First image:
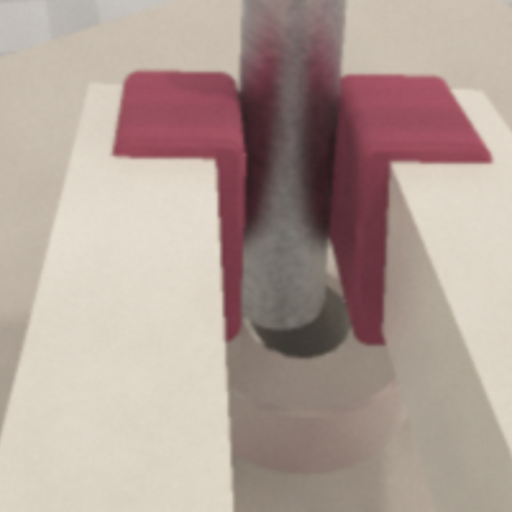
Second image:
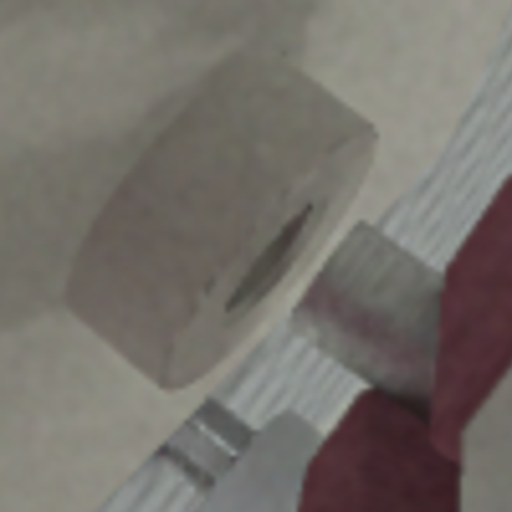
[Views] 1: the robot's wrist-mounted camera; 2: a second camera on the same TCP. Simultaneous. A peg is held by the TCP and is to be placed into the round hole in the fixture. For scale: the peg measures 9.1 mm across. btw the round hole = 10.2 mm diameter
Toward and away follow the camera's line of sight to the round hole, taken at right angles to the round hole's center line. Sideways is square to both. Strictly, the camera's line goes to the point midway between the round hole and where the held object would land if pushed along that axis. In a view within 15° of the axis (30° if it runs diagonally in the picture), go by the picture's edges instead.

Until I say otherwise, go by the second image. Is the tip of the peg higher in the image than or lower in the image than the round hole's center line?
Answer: Higher
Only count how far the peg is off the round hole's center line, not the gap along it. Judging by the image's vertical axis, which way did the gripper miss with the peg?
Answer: Up
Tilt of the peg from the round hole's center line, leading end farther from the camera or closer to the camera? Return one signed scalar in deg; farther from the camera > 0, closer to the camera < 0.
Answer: -5
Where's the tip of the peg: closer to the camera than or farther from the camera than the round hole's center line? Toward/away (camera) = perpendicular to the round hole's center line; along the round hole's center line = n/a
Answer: Closer
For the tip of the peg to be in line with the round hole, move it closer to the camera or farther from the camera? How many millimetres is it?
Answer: 2 mm farther
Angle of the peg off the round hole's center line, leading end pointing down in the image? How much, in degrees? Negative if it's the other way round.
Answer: 3
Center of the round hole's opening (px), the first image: (300, 311)
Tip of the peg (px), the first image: (277, 295)
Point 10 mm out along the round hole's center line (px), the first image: (306, 239)
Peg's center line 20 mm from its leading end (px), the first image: (287, 128)
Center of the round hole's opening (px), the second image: (275, 263)
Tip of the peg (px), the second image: (324, 272)
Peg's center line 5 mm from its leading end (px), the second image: (384, 314)
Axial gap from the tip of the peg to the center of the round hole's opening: 4 mm
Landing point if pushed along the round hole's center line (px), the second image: (284, 241)
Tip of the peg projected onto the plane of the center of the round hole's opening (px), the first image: (276, 319)
